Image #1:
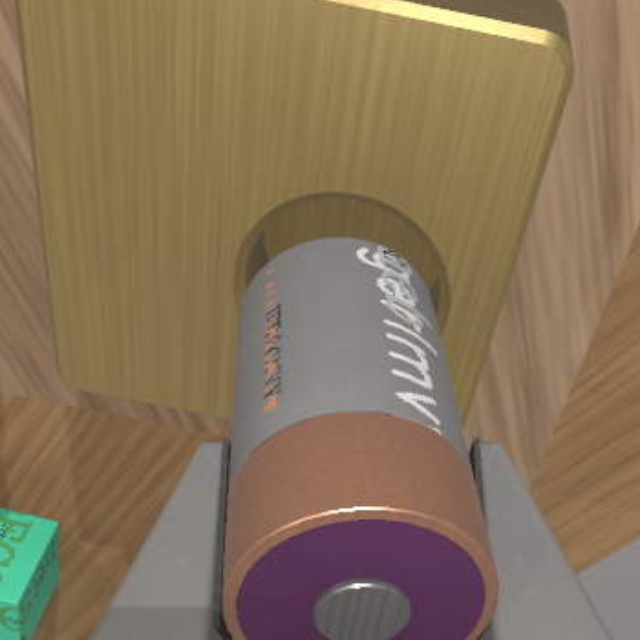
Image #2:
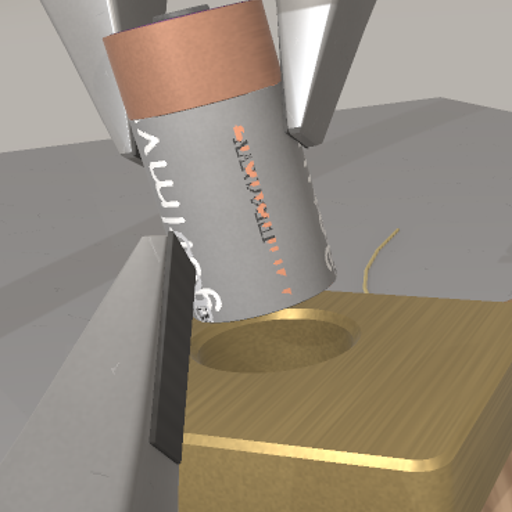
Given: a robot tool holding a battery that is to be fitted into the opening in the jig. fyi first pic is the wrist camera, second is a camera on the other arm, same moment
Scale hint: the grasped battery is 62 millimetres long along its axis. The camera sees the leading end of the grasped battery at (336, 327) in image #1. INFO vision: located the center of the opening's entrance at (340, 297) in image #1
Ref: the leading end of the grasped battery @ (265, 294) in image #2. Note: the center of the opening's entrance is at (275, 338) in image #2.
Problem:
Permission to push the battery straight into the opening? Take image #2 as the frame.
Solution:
Not yet. Tilt the battery's back end 10° right and 3° toward the camera, pivoting on its tip. Move the battery 1.0 mm right. Then guide it straight in.

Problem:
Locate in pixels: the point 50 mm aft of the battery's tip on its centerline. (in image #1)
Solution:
(355, 541)

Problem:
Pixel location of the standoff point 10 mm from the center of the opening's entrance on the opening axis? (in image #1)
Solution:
(332, 328)

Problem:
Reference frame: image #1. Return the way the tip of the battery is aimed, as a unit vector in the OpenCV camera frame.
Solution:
[-0.06, -0.70, 0.71]

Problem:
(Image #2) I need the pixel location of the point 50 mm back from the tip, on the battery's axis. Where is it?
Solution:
(198, 71)

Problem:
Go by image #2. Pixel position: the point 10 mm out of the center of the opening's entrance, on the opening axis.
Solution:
(270, 296)

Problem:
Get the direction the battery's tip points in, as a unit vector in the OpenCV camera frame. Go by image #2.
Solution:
[0.23, 0.92, 0.31]

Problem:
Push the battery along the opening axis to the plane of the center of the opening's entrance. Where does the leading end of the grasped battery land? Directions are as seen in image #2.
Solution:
(270, 339)

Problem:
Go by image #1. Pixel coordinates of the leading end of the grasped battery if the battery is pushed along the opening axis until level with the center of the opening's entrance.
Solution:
(344, 293)

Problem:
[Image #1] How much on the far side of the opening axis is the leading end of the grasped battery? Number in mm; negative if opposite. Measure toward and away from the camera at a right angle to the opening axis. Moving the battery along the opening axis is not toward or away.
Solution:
-1.0

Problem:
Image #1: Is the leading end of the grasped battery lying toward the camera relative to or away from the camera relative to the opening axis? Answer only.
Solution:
Toward
